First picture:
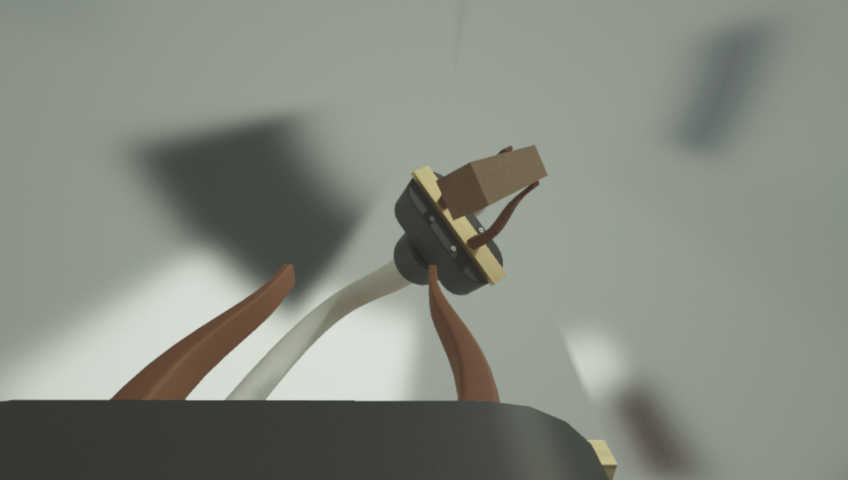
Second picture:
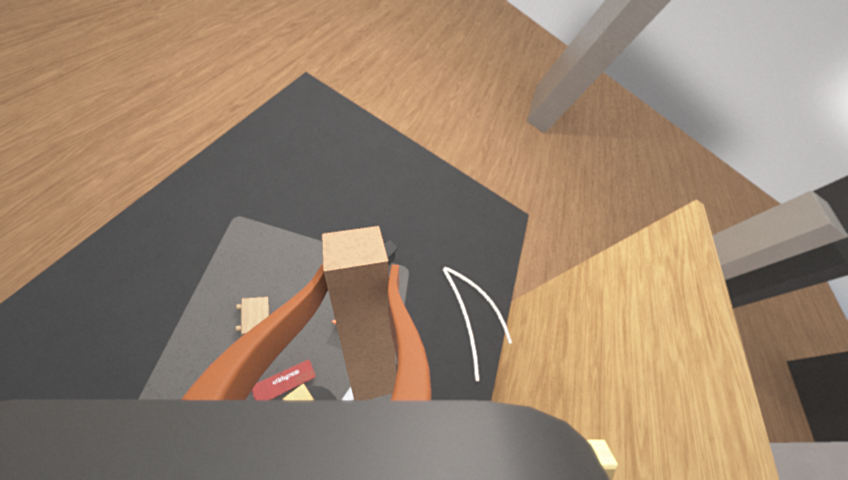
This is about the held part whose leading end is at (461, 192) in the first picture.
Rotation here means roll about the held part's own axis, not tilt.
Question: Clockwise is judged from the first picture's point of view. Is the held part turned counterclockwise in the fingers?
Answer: no
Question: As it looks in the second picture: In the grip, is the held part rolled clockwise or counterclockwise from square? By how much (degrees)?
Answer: counterclockwise, 14 deg
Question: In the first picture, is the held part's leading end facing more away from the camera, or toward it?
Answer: toward
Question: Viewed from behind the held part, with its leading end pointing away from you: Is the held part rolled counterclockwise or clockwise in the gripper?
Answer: counterclockwise
